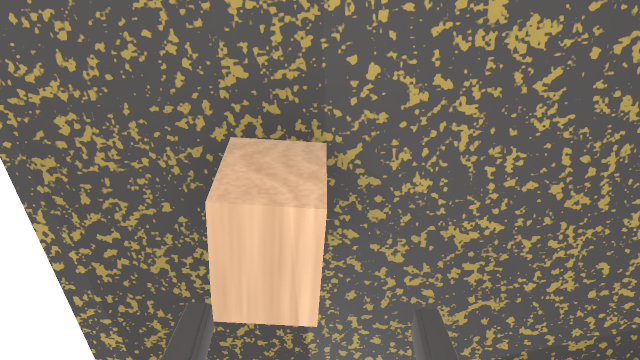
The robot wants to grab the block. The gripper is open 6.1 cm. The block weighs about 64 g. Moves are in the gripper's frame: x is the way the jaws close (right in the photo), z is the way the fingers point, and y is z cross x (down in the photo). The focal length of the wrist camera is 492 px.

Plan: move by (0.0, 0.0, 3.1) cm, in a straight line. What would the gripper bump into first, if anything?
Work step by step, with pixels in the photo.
Path of the gripper's tip: (313, 318) to (314, 254)
Height above the table: 7.6 cm to 4.5 cm
After 2.6 cm, a finger hits the block at (225, 271).
Answer: The block

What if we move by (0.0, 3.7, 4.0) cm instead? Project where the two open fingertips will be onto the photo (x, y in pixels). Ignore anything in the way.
(239, 309) and (386, 313)

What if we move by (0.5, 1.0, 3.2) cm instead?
(246, 271) and (410, 276)
